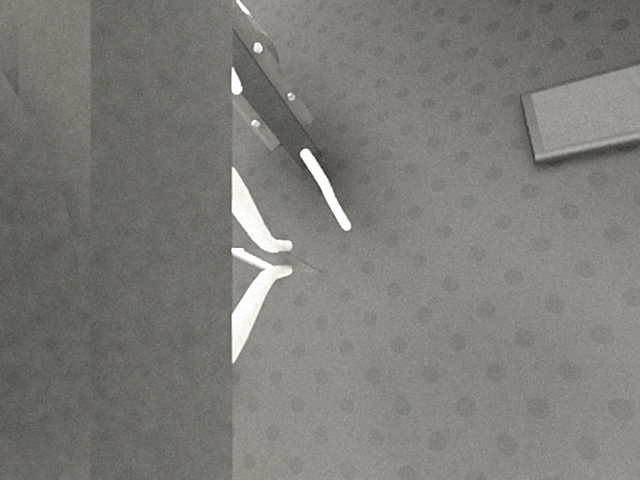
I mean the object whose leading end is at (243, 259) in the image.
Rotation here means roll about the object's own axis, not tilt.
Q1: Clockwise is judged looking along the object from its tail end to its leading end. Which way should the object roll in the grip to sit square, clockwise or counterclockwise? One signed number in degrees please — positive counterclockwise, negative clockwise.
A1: 20
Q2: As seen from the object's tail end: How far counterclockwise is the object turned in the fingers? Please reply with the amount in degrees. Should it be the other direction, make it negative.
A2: -20
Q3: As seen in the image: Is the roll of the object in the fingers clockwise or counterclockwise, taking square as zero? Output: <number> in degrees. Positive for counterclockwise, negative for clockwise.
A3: -20
